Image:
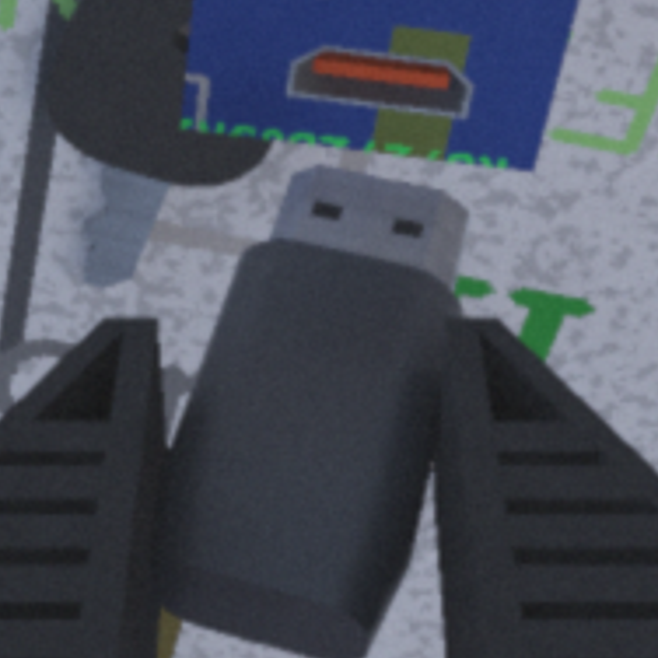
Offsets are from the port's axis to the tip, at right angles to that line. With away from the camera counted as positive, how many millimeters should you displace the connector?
-3 mm

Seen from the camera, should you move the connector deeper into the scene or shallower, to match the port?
Shallower

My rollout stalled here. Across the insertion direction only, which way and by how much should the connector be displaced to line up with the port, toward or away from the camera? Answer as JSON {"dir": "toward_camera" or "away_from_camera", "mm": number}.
{"dir": "toward_camera", "mm": 3}

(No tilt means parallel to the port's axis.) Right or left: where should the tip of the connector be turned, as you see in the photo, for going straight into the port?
left

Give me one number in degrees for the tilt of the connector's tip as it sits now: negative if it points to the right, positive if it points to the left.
-13°

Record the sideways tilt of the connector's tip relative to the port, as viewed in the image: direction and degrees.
Right, 13°

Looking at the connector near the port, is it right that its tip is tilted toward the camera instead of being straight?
Yes

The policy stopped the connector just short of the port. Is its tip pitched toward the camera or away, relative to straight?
Its tip is pitched toward the camera.

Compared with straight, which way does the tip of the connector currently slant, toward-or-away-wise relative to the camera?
Toward the camera

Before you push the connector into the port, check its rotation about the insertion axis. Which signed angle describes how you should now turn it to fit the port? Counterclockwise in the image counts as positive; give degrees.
-7°
